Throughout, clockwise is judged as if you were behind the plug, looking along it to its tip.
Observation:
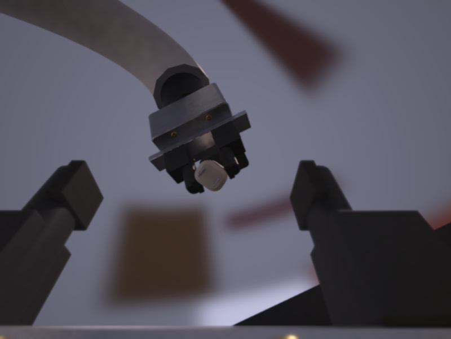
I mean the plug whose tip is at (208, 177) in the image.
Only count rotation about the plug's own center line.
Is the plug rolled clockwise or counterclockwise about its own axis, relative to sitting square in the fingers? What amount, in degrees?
30° clockwise

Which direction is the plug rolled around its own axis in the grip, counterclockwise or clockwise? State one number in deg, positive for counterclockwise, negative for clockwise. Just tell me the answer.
-30
